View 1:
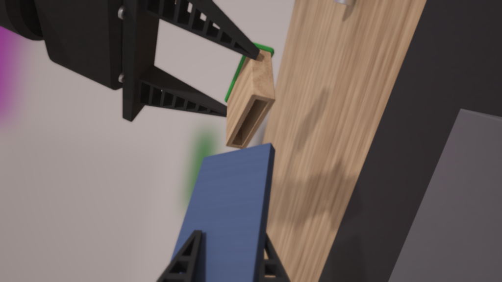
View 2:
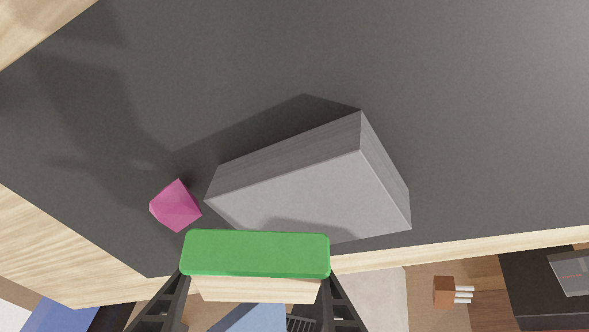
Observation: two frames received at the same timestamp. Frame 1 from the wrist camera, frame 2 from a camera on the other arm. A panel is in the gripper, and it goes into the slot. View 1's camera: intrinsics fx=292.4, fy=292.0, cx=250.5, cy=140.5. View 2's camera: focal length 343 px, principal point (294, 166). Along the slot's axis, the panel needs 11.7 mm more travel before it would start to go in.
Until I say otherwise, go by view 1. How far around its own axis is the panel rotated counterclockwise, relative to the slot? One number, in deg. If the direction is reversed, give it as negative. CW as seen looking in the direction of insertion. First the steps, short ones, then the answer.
Across its tip, its midline runs from (206, 160) to (273, 145)
Matched to the slot, that would run from (227, 172) to (251, 129)
So it's rolled about 43° clockwise
=> -43

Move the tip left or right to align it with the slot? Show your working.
Tip at (238, 153), slot at (248, 125)
Gap along the axis ≈ 11.7 mm
Pushed straight in, it lands at (238, 130)
Its miss has a component of 9.9 px left
Scale that way ≈ 2.35 px/mm
Offset = 9.9 / 2.35 = 4.2 mm
=> Right

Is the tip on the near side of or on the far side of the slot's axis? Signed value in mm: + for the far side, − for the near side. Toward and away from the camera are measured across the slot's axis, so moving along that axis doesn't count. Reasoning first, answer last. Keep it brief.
View 1: tip at (238, 153), slot at (248, 125)
View 2: tip at (246, 305), slot at (260, 287)
Let g be the gap along the axis, d the offset away from view 1's camera, and s the offset to the right in view 1
s ≈ -4.2 mm
In view 1 it looks 11.4 mm out along the axis: 0.78 g + 0.62 d + 0.01 s = 11.4
In view 2 it looks -5.2 mm across the axis (right is positive): -0.88 d + 0.48 s = -5.2
Solving: g = 11.8 mm, d = 3.6 mm
=> 3.6

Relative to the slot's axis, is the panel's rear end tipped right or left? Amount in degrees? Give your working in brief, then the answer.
Tip at (238, 153)
30 mm back along its center line: (223, 220)
If it were straight, that would be at (238, 225)
The difference has a component of 14.5 px left
At about 2.92 px/mm, that's 14.5 / 2.92 = 5.0 mm
Its rear end leans asin(5.0 / 30) = 10° that way, so its tip points right
=> 10° left

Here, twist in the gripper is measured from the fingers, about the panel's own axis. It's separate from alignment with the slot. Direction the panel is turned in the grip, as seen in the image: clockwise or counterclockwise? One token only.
counterclockwise

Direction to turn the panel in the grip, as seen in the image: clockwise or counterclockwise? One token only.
clockwise

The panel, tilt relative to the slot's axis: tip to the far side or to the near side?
Far side

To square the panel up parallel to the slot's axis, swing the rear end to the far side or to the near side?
Far side

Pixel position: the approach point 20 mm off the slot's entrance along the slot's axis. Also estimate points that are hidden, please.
(249, 166)

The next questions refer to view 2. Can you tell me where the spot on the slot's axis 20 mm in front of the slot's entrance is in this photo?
(261, 304)

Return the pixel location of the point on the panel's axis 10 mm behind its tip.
(249, 318)

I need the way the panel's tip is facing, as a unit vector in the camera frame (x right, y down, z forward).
[-0.01, -0.75, -0.67]

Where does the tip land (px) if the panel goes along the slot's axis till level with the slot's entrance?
(244, 295)

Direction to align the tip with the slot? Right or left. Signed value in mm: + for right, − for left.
5.4
